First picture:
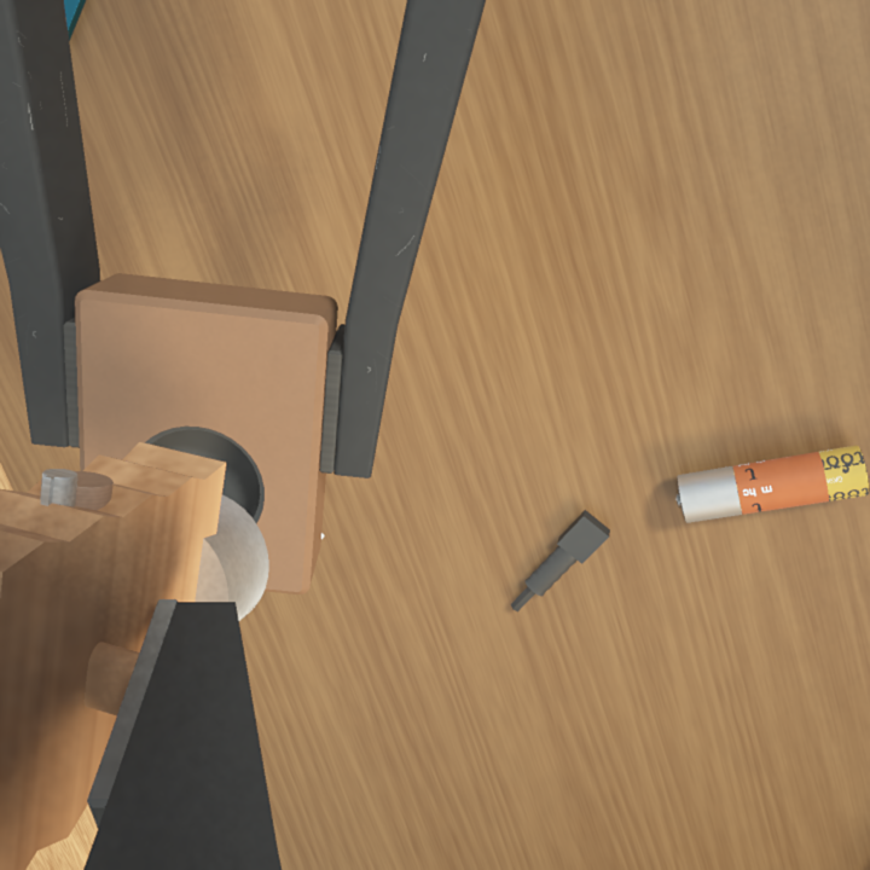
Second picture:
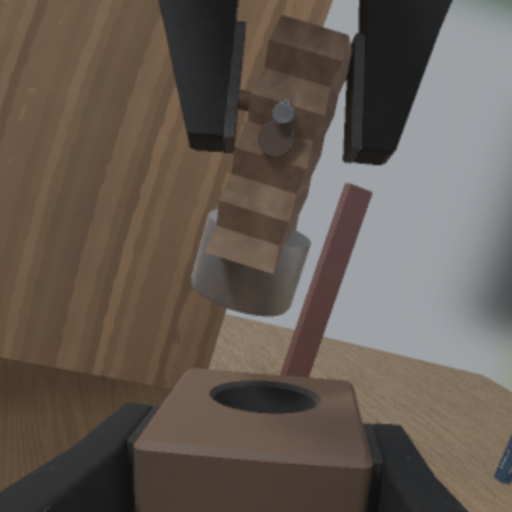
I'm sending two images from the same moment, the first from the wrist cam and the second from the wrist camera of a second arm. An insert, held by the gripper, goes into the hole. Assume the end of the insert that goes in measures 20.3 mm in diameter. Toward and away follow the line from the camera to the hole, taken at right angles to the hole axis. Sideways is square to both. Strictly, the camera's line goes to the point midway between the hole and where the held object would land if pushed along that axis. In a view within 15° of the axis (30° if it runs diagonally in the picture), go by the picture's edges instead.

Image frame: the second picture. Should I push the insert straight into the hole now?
No. Tilt the insert's back end 12° left and 10° to the far side, pivoting on its tip. Shift the insert 6 mm right and 1 mm to the near side. Then slide it straight in.
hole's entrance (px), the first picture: x=195, y=491
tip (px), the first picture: x=204, y=556
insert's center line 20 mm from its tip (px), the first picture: x=128, y=605
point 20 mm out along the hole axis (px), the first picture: x=159, y=547
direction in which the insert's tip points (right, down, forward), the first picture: [0.21, -0.16, 0.97]
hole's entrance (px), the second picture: x=265, y=395
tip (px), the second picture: x=240, y=295
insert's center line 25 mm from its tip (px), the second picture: x=277, y=172
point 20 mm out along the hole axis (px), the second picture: x=272, y=296
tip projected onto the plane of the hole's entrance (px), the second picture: x=234, y=391
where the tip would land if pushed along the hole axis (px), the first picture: x=234, y=500
